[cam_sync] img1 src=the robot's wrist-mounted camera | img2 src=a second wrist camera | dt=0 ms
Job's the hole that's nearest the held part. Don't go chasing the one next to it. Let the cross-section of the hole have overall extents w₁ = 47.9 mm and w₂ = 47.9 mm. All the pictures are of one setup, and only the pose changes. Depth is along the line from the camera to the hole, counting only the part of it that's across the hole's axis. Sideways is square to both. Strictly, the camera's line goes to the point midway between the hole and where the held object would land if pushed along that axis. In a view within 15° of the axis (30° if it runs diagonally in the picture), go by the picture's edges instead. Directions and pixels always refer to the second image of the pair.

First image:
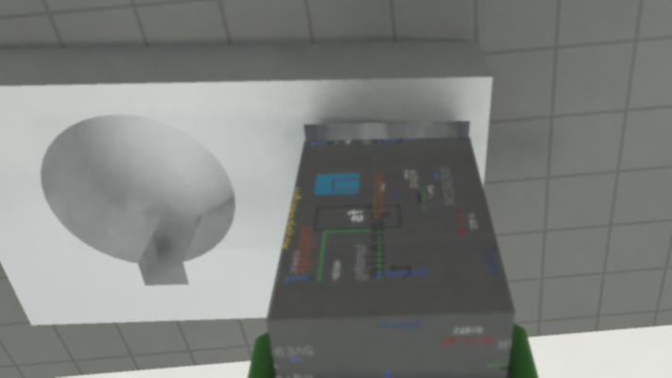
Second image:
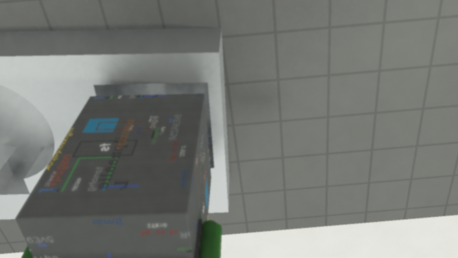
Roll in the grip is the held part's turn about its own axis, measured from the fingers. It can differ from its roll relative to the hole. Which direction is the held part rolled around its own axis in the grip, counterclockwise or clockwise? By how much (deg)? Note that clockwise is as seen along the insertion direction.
0.0°

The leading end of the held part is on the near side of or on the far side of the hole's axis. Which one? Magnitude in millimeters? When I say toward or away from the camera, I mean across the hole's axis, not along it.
0.0 mm

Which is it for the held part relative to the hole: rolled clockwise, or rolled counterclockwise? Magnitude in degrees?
0.0°

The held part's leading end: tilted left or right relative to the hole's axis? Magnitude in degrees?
0.0°
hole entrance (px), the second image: (158, 129)
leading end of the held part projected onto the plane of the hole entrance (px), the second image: (158, 129)

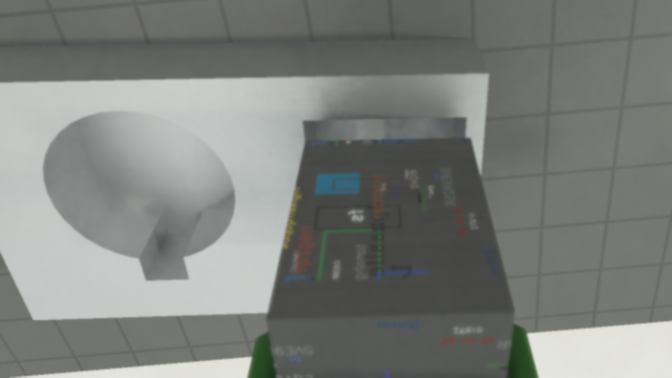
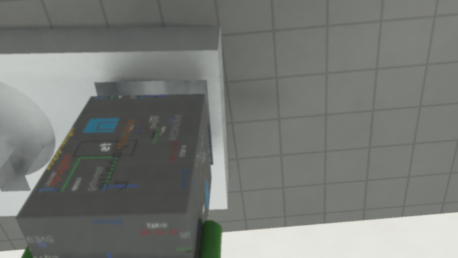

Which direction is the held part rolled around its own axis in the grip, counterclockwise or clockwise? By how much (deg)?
0.0°

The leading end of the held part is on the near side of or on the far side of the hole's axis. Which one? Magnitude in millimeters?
near side, 0.3 mm

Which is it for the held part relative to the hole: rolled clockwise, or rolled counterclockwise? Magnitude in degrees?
0.0°

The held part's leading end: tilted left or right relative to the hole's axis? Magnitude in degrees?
right, 0.2°
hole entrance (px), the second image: (158, 126)
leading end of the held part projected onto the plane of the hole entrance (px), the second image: (159, 126)

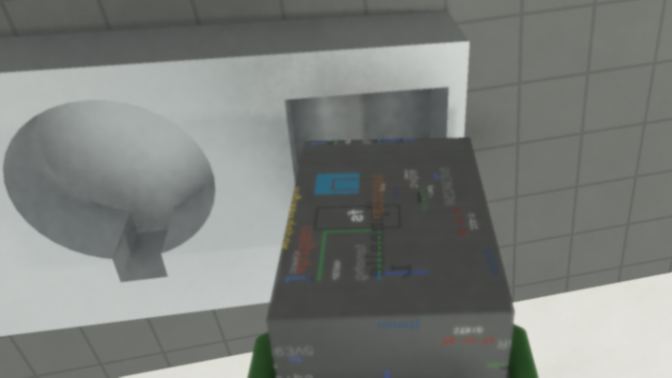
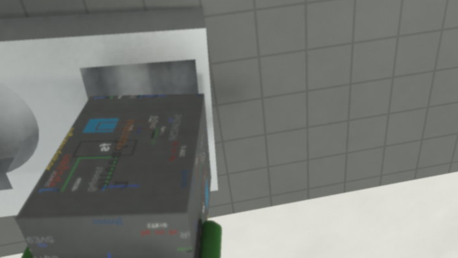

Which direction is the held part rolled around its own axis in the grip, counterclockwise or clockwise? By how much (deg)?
0.0°

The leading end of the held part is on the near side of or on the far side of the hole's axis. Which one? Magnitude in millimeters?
far side, 5.7 mm

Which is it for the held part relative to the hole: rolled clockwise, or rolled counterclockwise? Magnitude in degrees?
0.0°

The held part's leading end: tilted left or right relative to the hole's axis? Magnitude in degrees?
right, 7.2°
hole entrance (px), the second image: (146, 110)
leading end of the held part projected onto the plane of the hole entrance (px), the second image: (156, 121)

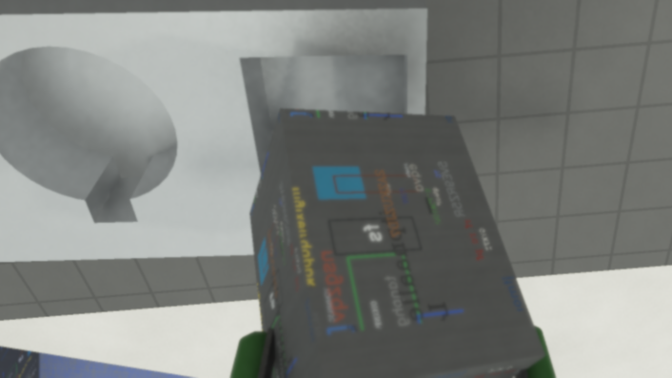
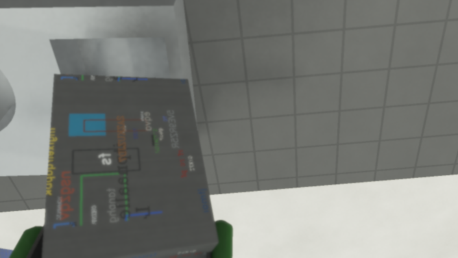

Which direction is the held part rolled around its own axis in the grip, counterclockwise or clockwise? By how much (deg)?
clockwise, 20.1°

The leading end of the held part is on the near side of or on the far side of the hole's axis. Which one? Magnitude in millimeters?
near side, 5.1 mm

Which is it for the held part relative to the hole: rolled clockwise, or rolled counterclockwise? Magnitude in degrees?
clockwise, 18.0°

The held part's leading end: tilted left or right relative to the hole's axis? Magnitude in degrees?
left, 19.9°
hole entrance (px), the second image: (118, 86)
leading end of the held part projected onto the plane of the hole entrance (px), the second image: (132, 81)

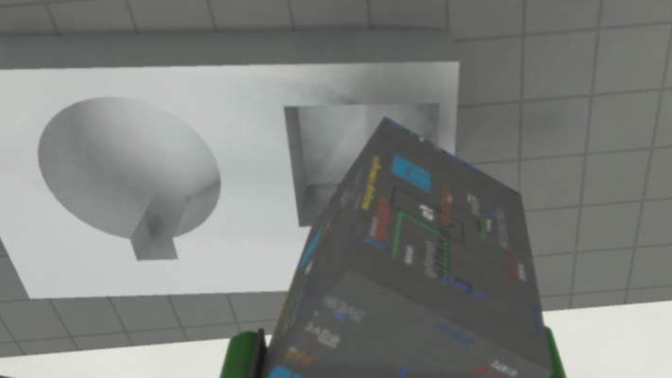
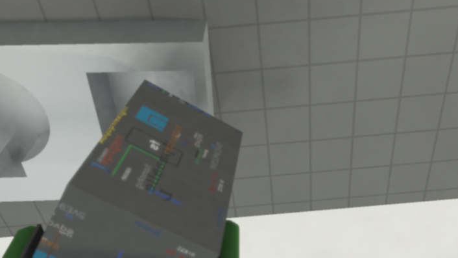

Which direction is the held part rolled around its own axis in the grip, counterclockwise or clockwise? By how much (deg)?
clockwise, 31.3°

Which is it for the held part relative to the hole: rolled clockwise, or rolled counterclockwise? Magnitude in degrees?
clockwise, 31.1°

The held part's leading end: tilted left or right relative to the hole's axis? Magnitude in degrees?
right, 7.3°
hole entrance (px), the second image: (147, 115)
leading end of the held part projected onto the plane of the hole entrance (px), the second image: (178, 116)
